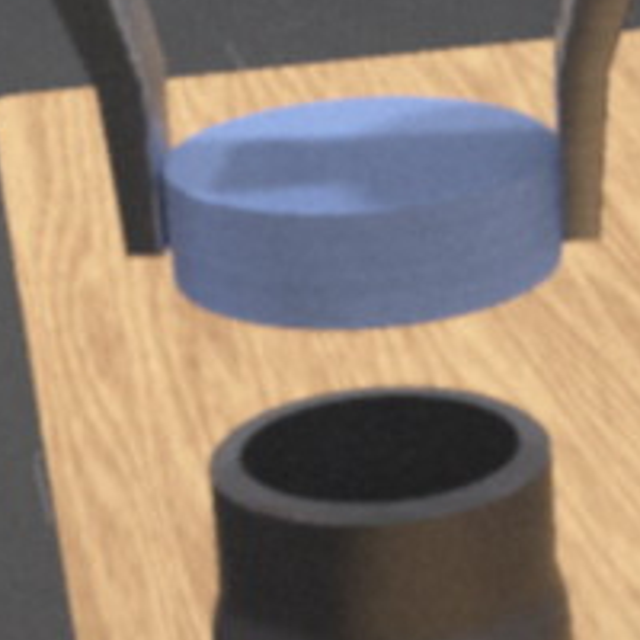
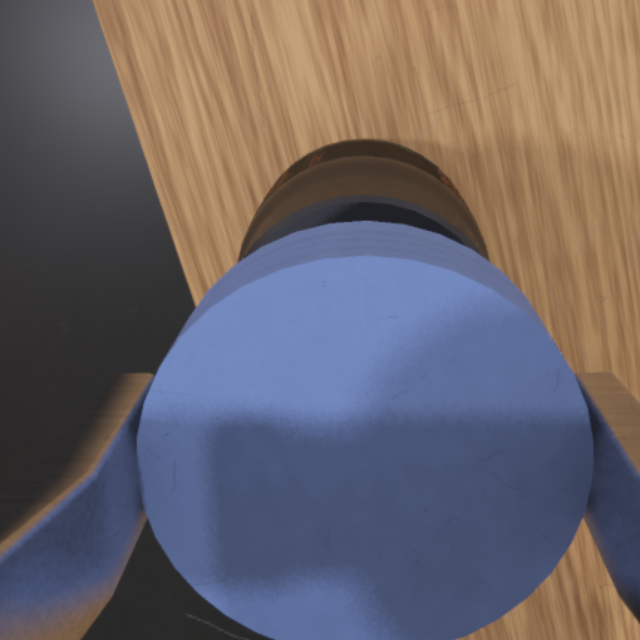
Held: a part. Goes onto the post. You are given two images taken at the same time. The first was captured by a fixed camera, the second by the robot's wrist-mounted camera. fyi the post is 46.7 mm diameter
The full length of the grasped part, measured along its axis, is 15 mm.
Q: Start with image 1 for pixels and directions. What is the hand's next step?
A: It's lined up and straight, so push it straight on.
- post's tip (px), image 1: [379, 446]
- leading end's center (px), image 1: [367, 262]
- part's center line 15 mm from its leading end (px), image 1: [360, 154]
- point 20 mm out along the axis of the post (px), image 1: [370, 308]
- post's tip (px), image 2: [363, 336]
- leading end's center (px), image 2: [364, 411]
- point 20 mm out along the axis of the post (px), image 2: [363, 389]
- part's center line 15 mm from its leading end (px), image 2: [364, 472]
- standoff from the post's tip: 26.4 mm
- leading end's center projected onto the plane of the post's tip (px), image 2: [364, 336]
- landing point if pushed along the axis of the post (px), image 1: [380, 446]
